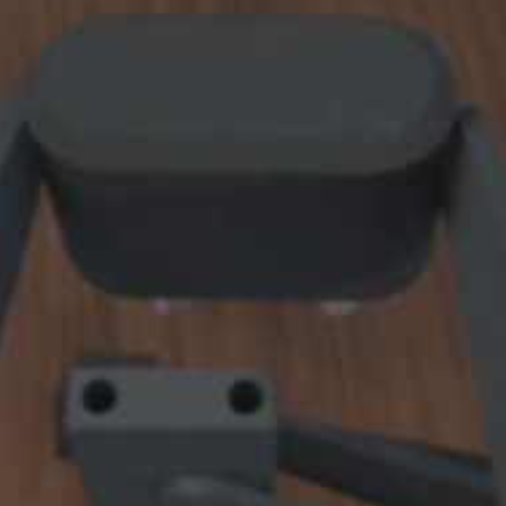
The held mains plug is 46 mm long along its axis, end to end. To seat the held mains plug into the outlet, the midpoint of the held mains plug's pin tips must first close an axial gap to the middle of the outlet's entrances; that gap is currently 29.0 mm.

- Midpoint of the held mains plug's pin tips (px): (254, 298)
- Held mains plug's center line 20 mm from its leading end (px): (247, 215)
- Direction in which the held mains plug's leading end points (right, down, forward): [0.04, 0.60, 0.80]
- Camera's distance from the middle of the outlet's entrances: 19.3 cm
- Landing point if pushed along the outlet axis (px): (252, 391)
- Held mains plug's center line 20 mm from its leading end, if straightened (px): (255, 217)
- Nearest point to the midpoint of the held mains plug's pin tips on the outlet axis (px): (163, 304)
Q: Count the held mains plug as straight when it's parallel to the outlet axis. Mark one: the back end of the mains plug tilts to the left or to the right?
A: left
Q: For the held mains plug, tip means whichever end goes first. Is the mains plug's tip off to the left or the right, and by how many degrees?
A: The right, 2°
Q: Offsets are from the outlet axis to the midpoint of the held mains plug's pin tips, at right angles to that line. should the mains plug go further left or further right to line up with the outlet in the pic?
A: further left
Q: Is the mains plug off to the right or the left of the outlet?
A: It's off to the right.
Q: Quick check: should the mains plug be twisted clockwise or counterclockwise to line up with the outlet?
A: counterclockwise
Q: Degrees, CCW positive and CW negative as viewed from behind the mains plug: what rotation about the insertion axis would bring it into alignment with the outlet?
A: 2°
